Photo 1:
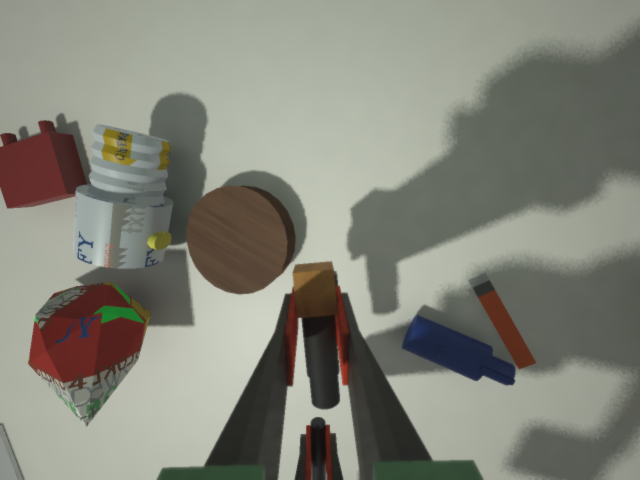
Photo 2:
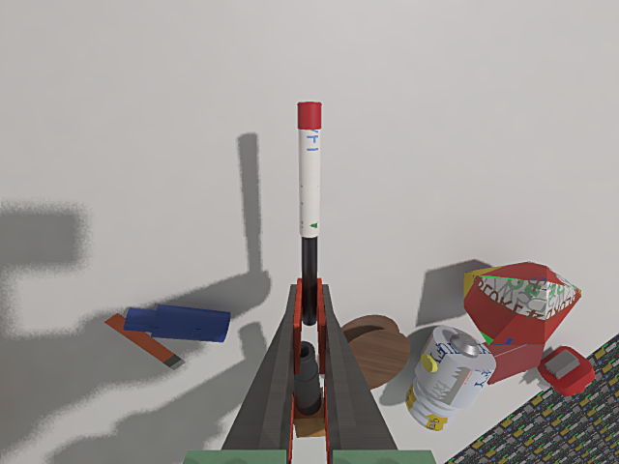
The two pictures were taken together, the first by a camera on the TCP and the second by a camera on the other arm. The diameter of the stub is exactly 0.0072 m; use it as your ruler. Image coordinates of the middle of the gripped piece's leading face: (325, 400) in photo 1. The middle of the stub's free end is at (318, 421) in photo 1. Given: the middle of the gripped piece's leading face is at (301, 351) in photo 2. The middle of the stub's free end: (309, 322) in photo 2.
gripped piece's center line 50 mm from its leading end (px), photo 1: (316, 294)
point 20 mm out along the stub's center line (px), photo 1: (317, 384)
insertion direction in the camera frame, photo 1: [0.01, 0.98, 0.22]
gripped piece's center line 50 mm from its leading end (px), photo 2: (309, 409)
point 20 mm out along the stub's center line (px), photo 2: (309, 353)
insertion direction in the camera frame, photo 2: [0.00, -0.91, -0.41]
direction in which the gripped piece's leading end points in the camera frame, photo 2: [-0.08, -0.86, -0.50]
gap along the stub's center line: 14.6 mm
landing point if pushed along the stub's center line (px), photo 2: (301, 328)
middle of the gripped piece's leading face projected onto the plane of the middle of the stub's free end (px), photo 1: (326, 427)
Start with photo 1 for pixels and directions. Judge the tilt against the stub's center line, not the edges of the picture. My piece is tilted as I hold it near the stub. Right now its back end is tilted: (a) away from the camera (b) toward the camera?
a
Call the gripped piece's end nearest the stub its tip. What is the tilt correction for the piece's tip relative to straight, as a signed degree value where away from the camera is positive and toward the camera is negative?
+6°
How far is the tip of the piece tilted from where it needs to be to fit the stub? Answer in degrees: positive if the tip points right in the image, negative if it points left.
+4°
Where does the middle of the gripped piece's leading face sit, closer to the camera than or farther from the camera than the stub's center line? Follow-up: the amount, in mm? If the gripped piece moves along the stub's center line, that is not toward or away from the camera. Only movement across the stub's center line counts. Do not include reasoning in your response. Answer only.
closer, 4.0 mm
